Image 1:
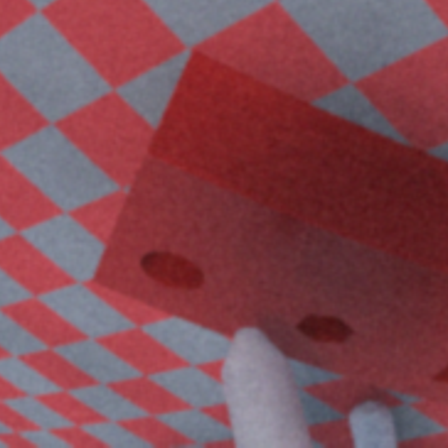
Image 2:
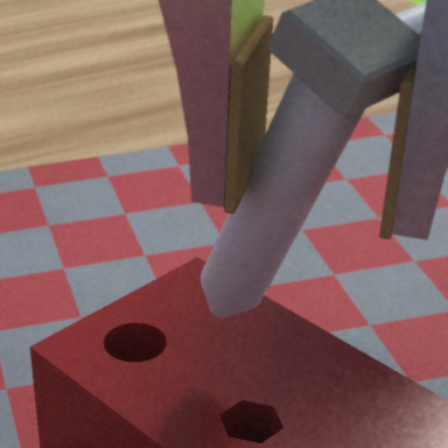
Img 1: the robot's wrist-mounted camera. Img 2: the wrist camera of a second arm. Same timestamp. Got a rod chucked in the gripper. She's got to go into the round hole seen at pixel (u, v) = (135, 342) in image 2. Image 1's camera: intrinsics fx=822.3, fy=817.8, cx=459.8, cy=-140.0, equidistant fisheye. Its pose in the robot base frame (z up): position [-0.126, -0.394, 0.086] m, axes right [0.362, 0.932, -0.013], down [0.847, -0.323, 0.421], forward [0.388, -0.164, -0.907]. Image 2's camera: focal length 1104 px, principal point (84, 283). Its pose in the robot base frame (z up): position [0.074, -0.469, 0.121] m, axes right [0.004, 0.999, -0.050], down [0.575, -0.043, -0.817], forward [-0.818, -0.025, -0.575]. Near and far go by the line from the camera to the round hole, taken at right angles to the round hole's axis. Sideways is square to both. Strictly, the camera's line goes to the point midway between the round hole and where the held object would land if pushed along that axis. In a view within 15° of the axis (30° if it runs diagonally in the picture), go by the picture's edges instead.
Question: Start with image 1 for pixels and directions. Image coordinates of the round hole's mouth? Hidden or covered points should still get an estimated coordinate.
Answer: (172, 271)

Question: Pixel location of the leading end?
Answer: (247, 333)

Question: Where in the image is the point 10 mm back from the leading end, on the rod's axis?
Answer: (263, 402)

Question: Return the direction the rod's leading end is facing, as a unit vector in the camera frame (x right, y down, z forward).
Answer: [-0.32, -0.55, 0.78]

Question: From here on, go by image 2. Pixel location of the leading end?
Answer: (220, 308)

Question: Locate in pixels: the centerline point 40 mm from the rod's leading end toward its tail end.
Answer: (328, 93)

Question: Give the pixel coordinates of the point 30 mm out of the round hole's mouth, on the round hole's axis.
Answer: (129, 162)

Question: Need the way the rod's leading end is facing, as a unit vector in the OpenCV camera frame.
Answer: [-0.20, 0.61, 0.77]

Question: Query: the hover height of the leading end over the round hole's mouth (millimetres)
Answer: 9 mm

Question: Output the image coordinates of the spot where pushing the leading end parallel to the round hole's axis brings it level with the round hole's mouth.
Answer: (219, 357)

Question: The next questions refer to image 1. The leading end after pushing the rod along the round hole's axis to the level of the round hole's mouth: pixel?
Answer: (260, 280)

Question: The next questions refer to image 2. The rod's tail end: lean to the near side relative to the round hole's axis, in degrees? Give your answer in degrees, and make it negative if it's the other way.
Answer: +16

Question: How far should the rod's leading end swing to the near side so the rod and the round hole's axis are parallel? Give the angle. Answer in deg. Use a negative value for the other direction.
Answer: +16

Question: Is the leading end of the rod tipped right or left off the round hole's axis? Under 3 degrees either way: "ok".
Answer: left

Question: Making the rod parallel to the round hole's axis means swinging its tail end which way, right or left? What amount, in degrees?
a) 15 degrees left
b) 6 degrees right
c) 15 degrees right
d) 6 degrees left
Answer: a

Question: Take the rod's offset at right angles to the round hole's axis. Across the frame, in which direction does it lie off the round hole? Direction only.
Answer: right

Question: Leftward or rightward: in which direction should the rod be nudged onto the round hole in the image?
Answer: Leftward

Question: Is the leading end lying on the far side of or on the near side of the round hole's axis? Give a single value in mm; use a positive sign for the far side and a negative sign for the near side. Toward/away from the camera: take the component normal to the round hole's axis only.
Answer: -4

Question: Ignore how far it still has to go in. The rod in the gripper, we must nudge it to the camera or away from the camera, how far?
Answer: Away from the camera, 4 mm.
